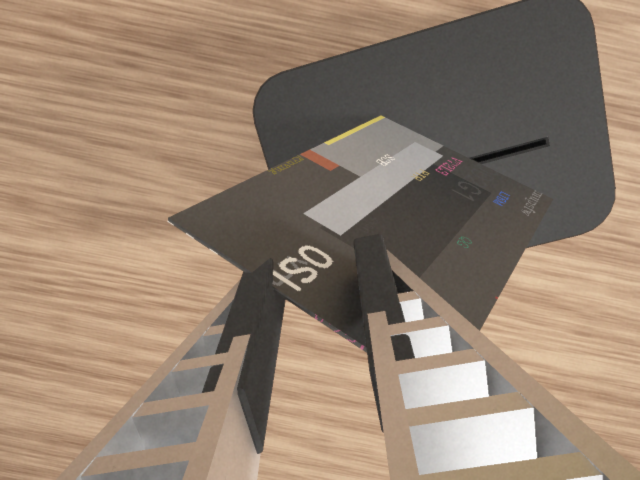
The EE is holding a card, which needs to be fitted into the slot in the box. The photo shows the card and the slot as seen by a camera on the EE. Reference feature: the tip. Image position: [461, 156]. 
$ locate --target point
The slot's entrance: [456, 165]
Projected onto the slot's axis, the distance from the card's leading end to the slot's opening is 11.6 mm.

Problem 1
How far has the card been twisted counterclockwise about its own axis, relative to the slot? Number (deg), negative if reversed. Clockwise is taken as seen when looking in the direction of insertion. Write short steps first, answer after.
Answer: Across its tip, its midline runs from [384, 118] to [547, 197]
Matched to the slot, that would run from [382, 169] to [558, 140]
So it's rolled about 36° clockwise
Final answer: -36
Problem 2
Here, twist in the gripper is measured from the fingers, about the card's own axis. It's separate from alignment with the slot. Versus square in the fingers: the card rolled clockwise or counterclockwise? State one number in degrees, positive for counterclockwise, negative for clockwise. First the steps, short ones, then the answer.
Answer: Across its tip, its midline runs from [384, 118] to [547, 197]
Square in the fingers, that would run from [381, 161] to [559, 149]
So it's rolled about 31° clockwise
Final answer: -31
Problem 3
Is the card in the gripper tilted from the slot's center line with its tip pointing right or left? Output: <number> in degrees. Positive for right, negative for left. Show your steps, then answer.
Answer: Tip at [461, 156]
50 mm back along its center line: [386, 219]
If it were straight, that would be at [519, 186]
The difference has a component of 122.8 px left
At about 5.01 px/mm, that's 122.8 / 5.01 = 24.5 mm
Its back end leans asin(24.5 / 50) = 29° that way, so its tip points right
Final answer: 29
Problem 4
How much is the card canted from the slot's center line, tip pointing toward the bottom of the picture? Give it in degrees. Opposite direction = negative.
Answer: -10
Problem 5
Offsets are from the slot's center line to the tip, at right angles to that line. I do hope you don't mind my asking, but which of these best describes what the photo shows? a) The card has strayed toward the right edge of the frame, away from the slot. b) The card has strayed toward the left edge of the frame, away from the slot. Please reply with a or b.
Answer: b
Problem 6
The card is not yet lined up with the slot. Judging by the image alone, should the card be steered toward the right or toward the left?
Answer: Toward the right
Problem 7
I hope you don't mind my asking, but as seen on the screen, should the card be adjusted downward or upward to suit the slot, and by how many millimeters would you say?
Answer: Downward, 4.3 mm
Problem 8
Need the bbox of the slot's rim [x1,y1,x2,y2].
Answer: [371, 139, 544, 190]
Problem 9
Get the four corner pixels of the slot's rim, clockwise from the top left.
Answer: [371, 185], [544, 139], [544, 145], [373, 190]
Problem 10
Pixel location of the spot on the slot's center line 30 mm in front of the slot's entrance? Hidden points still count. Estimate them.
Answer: [482, 181]
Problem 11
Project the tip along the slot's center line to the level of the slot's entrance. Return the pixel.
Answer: [453, 151]
